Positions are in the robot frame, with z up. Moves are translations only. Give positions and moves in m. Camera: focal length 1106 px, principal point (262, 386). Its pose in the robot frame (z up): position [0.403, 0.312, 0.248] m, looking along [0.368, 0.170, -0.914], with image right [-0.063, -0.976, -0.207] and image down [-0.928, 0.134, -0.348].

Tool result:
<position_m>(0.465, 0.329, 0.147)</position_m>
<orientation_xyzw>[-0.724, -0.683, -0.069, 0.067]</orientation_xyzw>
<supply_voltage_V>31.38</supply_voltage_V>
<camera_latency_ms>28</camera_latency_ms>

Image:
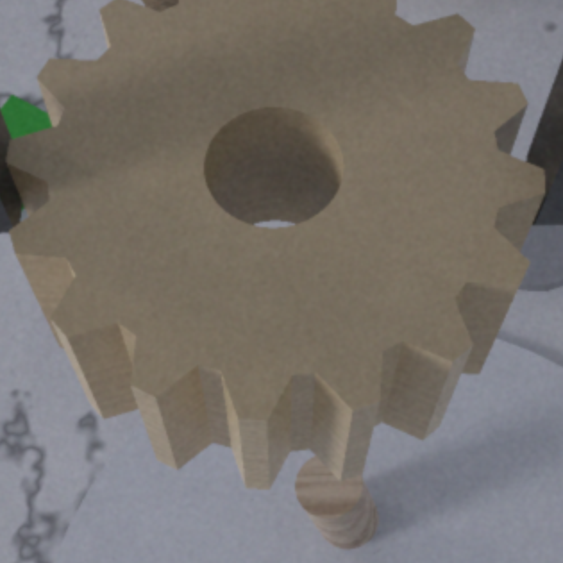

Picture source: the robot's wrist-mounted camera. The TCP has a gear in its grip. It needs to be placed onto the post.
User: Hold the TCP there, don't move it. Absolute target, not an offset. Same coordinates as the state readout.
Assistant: (0.465, 0.329, 0.147)
